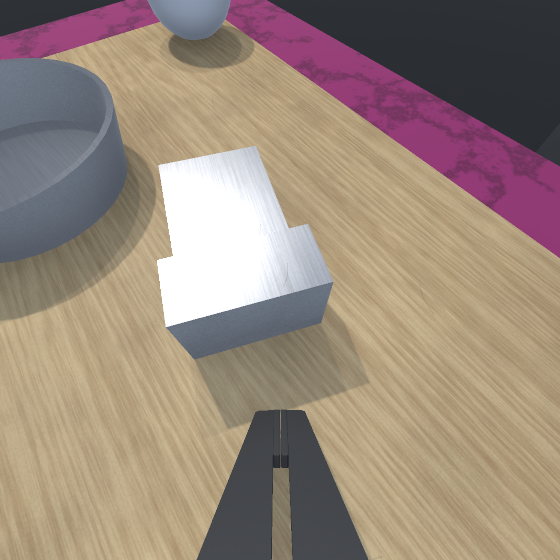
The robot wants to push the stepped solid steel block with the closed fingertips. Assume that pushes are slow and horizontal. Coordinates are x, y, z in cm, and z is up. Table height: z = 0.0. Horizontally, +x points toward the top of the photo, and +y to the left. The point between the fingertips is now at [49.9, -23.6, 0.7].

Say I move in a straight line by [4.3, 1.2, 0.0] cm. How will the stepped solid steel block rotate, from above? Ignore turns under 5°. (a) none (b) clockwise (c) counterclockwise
a

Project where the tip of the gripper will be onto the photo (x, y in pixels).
[252, 310]

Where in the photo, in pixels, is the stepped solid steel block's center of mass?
[236, 255]
